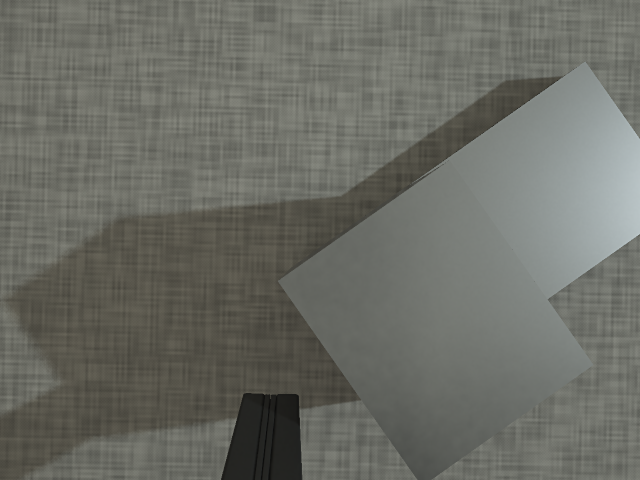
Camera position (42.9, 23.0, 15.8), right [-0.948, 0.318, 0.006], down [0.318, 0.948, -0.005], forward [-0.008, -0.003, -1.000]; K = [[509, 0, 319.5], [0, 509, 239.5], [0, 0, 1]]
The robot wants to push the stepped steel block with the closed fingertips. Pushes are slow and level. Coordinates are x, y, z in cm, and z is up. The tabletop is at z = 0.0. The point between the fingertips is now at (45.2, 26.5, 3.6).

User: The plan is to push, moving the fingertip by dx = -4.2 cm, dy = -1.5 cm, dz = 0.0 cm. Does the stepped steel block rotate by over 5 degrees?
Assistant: No.

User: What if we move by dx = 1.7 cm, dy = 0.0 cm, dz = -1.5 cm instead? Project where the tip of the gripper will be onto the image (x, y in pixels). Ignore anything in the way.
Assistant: (216, 412)
